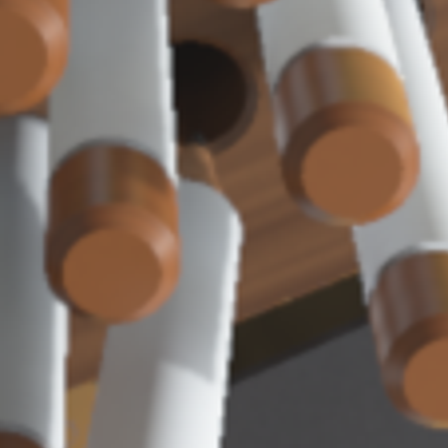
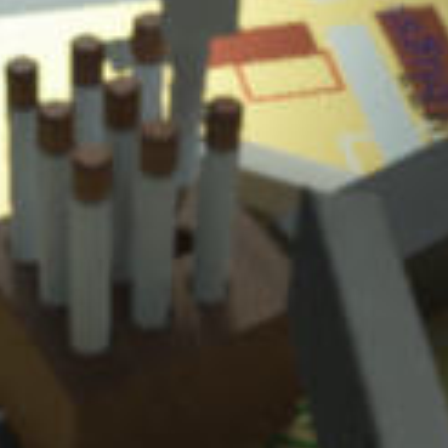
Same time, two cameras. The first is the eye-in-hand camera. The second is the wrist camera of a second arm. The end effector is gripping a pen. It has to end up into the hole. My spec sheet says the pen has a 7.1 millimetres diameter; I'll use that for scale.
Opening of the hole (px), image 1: (189, 98)
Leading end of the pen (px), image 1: (197, 136)
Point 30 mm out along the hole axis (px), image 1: (205, 302)
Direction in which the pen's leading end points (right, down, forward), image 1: [0.09, -0.47, 0.88]
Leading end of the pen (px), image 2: (174, 217)
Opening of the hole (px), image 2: (174, 241)
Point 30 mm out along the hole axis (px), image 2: (181, 135)
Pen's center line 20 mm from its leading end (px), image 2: (181, 153)
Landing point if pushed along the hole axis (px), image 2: (173, 240)
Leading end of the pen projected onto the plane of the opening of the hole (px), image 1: (193, 95)

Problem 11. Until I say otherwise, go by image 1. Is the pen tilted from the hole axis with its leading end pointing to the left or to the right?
Right

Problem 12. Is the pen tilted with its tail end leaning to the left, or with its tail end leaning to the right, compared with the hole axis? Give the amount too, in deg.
6 degrees left

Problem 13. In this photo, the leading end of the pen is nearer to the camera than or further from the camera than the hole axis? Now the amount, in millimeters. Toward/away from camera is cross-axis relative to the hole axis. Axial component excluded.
0.2 mm nearer

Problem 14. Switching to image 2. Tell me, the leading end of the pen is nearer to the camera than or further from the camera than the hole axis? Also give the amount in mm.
0.2 mm further
